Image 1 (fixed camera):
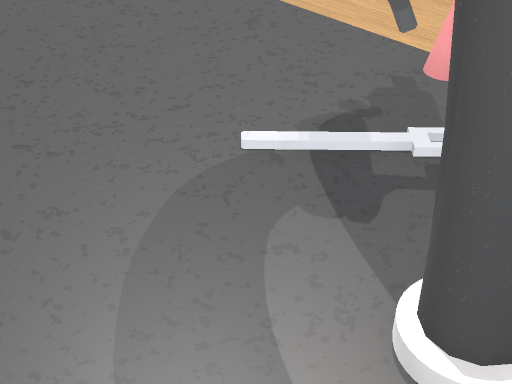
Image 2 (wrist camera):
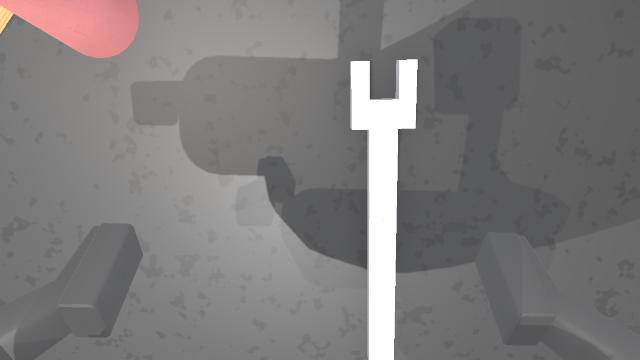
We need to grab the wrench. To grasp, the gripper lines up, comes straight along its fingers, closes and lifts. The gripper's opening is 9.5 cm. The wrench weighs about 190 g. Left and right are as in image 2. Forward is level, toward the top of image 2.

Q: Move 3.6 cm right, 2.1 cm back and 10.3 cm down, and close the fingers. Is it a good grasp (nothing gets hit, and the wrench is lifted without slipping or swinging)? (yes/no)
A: yes

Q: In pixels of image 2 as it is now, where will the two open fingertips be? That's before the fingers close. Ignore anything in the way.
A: [291, 200] and [471, 205]
